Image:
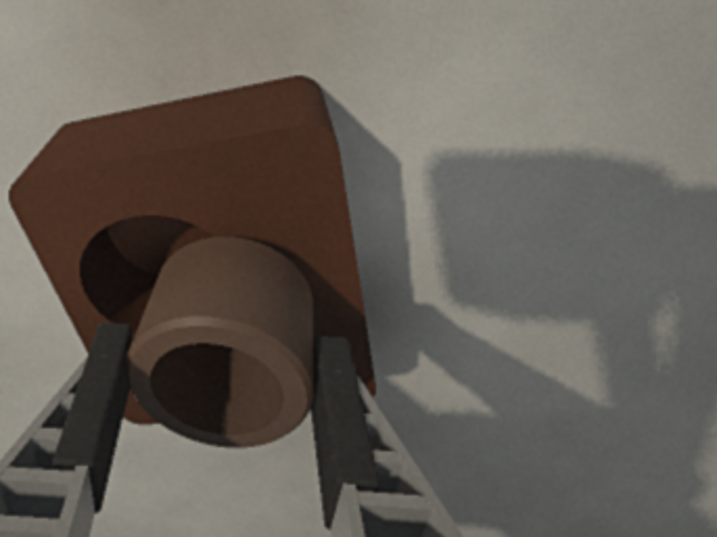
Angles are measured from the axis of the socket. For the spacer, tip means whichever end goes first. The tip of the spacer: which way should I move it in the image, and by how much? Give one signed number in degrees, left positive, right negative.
5°

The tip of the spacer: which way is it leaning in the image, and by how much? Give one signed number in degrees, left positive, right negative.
-5°

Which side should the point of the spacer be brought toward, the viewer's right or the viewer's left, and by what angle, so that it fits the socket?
The viewer's left, 5°

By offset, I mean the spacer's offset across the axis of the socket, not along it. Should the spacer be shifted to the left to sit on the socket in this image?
Yes

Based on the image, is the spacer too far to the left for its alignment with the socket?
No

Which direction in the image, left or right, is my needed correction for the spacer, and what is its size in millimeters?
Left, 19 mm
